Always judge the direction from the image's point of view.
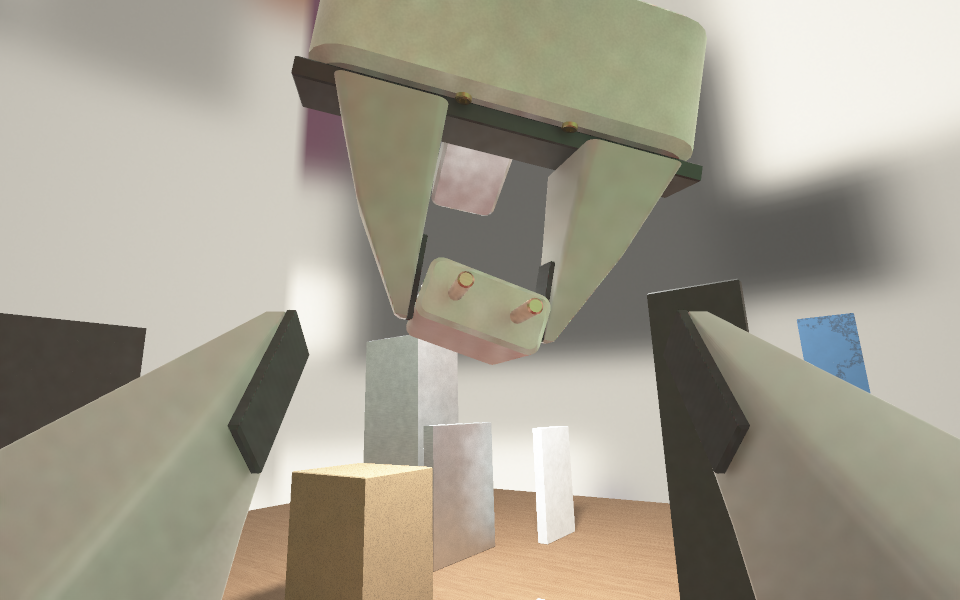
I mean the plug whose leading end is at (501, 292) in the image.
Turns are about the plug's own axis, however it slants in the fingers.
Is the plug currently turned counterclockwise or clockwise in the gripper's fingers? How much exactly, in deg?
10° clockwise

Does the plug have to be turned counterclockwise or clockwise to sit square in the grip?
Counterclockwise
